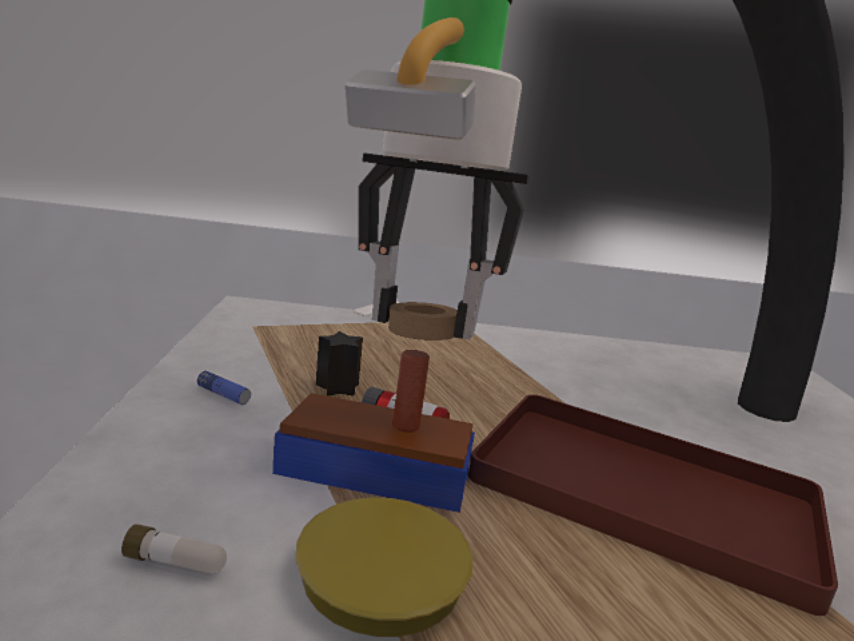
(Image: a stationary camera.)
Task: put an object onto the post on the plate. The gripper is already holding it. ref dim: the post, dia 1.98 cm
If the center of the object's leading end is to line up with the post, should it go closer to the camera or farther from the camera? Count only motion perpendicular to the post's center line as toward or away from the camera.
Closer
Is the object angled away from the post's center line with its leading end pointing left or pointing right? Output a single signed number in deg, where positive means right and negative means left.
3
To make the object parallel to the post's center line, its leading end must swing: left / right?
Left
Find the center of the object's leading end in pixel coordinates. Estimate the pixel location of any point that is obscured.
[423, 331]
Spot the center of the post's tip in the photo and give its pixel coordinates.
[415, 353]
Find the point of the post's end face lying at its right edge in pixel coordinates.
[428, 355]
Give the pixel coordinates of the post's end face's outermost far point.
[416, 349]
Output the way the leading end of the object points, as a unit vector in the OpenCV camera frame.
[-0.08, 0.97, 0.22]
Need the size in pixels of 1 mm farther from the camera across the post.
0.4
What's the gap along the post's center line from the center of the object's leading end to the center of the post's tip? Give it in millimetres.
13.2 mm
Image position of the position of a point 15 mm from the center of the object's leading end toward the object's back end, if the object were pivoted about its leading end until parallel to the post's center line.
[425, 310]
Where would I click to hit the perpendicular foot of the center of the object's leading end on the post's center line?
[418, 335]
